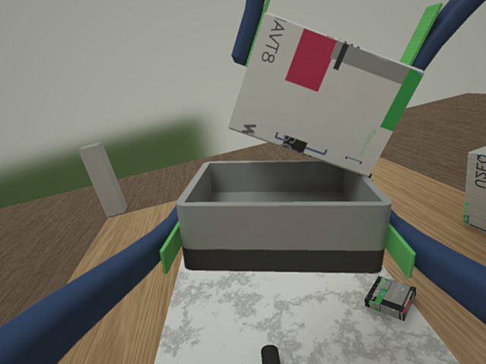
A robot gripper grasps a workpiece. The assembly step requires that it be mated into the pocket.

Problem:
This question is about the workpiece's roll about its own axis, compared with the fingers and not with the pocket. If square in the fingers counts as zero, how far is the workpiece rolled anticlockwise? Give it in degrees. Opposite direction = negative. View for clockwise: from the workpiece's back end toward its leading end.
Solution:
-4.6
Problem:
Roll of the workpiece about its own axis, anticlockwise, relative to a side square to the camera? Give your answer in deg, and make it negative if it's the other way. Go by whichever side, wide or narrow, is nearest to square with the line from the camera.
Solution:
10.5
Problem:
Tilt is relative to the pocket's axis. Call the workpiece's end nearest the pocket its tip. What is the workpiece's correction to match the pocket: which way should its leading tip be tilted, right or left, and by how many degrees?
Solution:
Right, 20.9 degrees
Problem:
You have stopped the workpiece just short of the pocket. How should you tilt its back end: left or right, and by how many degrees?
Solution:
Left, 20.9°
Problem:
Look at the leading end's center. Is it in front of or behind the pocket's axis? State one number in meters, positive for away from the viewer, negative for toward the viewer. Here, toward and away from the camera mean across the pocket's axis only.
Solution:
0.0185
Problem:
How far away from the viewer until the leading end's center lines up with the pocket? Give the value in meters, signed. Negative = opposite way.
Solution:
-0.0185
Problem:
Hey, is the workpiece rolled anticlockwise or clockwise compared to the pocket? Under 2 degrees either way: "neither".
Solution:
neither
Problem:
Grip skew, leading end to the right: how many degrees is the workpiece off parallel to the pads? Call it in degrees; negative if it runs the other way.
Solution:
0.0
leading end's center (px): (293, 141)
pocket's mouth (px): (278, 178)
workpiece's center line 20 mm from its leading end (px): (312, 96)
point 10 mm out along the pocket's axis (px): (278, 153)
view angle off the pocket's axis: 70.5 degrees
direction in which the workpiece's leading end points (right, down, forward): [-0.32, 0.87, 0.36]
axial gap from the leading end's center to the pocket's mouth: 0.0105 m
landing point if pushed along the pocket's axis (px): (293, 164)
